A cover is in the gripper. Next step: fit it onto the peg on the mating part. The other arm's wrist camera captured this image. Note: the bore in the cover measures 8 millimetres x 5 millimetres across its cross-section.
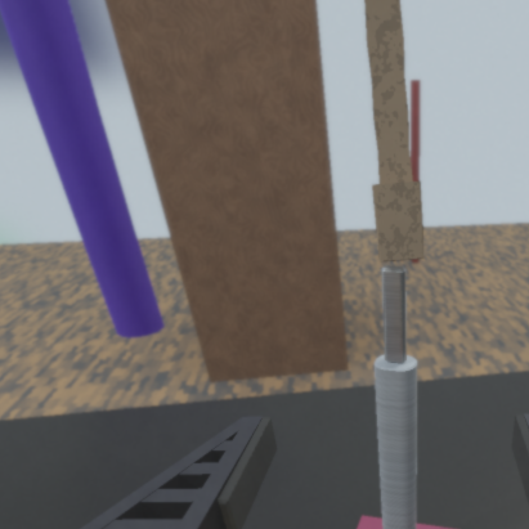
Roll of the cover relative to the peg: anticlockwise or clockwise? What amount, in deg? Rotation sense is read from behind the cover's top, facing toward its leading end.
14° anticlockwise
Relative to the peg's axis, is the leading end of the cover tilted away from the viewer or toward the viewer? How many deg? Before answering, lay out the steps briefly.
If it were straight, the cover would be seen about 75° from end-on
It's seen about 84° from end-on
Its top leans 84 - 75 = 9° away from the viewer, so its leading end points toward the viewer
Final answer: 9° toward
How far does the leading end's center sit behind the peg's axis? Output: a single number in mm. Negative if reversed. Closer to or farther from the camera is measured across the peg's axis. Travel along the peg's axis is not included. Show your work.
Leading end at (401, 258), peg at (393, 267)
Gap along the axis ≈ 2.2 mm
Pushed straight on, it lands at (401, 265)
Its miss has a component of 1.1 px away from the viewer
Scale that way ≈ 0.93 px/mm
Offset = 1.1 / 0.93 = 1.2 mm
Final answer: 1.2
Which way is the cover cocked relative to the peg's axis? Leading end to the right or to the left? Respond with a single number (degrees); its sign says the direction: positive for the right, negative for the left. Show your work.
Leading end at (401, 258)
50 mm back along its center line: (386, 62)
If it were straight, that would be at (398, 56)
The difference has a component of 12.2 px to the left
At about 3.86 px/mm, that's 12.2 / 3.86 = 3.2 mm
Its top leans asin(3.2 / 50) = 4° that way, so its leading end points to the right
Final answer: 4
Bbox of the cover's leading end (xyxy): [379, 255, 425, 262]
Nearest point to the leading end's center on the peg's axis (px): (393, 259)
